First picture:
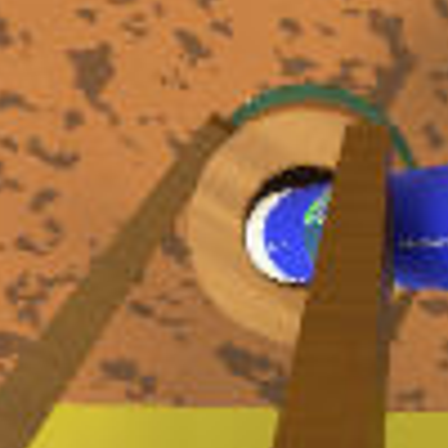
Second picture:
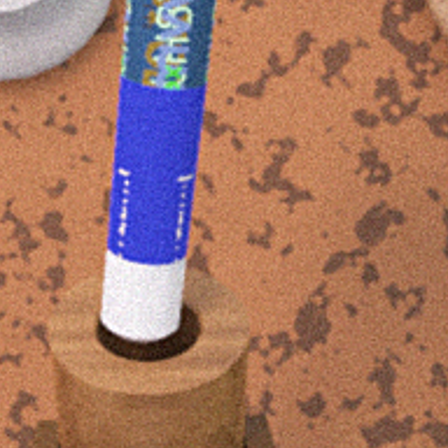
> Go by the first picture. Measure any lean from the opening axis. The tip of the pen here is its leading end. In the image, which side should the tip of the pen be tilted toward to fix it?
Right

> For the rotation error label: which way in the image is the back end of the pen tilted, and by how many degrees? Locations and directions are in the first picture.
Right, 12°

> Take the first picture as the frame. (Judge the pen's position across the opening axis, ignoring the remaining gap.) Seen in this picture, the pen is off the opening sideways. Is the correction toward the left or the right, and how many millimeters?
Toward the right, 2 mm

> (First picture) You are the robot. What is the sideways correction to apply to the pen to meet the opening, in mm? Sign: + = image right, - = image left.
+2 mm

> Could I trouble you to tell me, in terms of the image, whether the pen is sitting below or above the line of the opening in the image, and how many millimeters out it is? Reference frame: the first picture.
Below, 1 mm

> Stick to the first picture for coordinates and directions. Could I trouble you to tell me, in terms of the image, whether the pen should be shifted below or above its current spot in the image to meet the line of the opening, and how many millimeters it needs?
Above, 1 mm

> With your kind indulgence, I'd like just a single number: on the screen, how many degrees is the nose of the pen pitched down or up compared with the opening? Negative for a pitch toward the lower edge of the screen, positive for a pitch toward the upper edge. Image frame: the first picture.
-6°

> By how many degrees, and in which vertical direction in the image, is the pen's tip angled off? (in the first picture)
6° down
